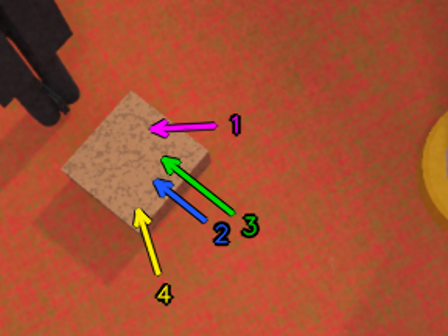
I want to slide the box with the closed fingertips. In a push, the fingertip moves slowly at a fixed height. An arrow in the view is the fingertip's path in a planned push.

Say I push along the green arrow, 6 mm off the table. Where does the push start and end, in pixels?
From [231, 213] to [164, 159]

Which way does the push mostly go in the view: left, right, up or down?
left

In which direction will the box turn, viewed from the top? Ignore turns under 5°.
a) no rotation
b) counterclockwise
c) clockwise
b
